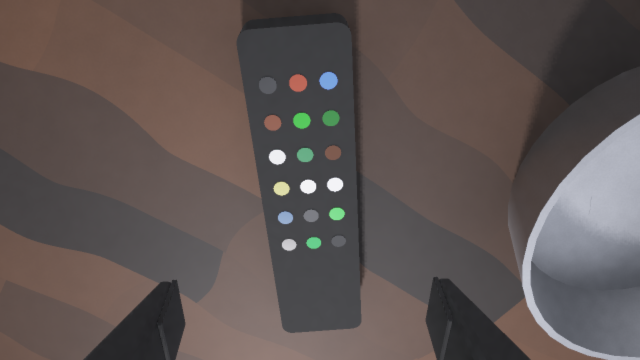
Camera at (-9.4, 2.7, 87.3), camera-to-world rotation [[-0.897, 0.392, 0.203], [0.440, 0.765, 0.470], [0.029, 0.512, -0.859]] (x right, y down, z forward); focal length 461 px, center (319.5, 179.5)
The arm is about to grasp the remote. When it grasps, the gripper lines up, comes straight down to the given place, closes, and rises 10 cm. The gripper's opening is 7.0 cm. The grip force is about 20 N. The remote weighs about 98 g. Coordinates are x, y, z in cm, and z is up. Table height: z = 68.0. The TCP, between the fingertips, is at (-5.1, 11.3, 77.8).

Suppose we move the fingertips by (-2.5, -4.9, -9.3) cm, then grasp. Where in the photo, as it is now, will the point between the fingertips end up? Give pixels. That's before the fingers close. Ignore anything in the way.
(304, 27)

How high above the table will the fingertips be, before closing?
0.5 cm

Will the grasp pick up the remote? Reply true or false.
true

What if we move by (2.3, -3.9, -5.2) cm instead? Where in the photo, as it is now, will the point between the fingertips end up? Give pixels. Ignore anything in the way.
(195, 142)

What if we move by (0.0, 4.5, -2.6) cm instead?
(360, 326)

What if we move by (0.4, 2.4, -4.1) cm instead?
(325, 266)
